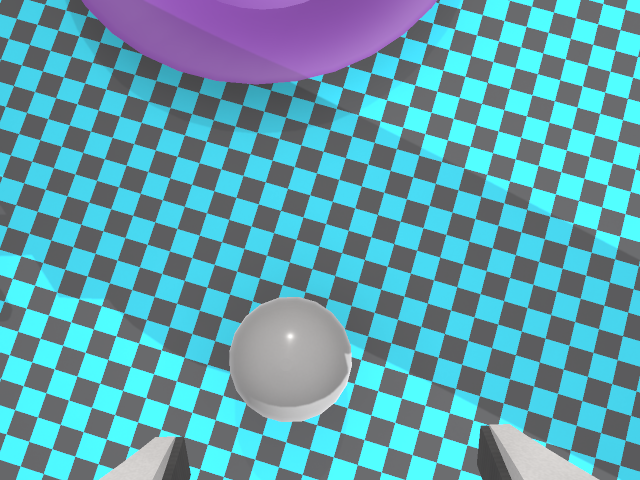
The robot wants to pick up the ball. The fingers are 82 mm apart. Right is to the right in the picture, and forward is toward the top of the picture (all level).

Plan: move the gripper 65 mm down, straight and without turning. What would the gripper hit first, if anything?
The table

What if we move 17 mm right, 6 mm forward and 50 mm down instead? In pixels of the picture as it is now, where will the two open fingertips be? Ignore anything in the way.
[268, 402] and [485, 394]

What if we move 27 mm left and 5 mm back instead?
[92, 473] and [382, 463]

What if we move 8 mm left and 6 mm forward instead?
[159, 432] and [447, 421]

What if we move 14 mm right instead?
[238, 455] and [528, 444]
